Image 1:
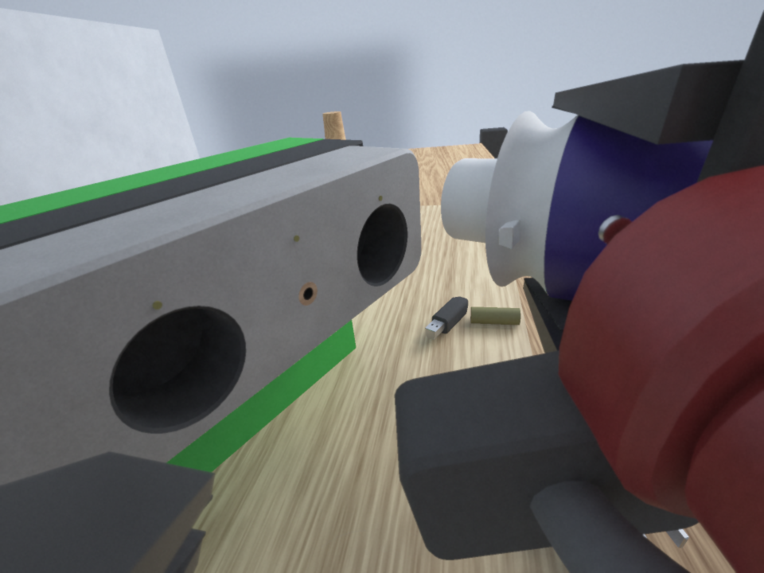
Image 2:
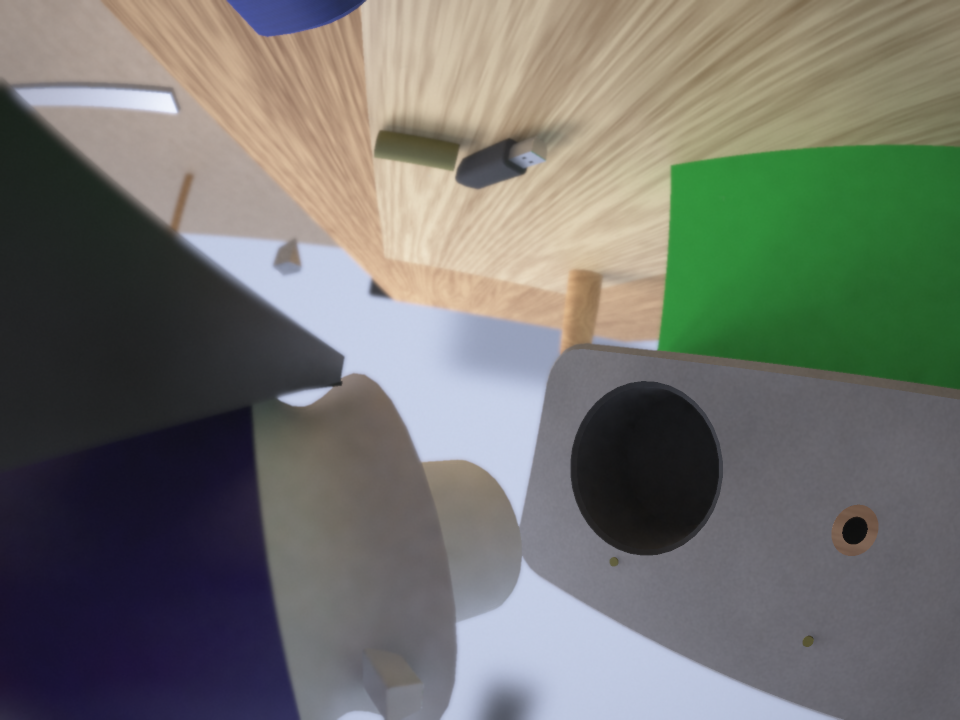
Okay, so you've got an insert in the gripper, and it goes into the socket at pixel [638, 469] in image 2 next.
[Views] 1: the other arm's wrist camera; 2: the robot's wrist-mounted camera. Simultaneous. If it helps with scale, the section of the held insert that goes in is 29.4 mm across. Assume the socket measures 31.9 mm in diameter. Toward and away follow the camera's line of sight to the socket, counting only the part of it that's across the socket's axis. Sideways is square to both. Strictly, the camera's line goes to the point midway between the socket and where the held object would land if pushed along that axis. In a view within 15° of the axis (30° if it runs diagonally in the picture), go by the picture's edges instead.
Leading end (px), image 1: [458, 199]
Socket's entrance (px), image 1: [384, 245]
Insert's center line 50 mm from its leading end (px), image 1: [610, 211]
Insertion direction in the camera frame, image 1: [-0.79, -0.25, 0.56]
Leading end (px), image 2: [470, 536]
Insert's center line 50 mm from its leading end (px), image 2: [179, 566]
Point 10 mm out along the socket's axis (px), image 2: [611, 475]
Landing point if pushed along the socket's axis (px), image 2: [554, 518]
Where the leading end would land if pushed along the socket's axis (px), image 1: [406, 192]
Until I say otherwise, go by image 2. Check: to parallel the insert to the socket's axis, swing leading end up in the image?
No
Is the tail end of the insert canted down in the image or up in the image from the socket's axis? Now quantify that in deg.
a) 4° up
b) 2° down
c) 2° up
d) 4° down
b
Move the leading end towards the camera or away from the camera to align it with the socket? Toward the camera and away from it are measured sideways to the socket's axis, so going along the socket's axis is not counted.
Towards
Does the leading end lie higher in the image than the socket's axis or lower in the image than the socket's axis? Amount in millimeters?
Lower, 5.9 mm
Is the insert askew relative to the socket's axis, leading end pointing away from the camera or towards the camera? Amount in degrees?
Towards, 2°
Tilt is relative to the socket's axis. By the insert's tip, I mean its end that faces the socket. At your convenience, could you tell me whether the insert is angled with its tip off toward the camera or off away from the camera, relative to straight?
Toward
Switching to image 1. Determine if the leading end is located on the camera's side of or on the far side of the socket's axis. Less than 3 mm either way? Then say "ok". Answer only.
Far side
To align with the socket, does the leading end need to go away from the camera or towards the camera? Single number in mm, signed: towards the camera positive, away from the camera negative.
9.0
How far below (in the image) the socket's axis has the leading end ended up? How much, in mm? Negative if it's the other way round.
-22.6
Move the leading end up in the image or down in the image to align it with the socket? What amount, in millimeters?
Down, 22.6 mm
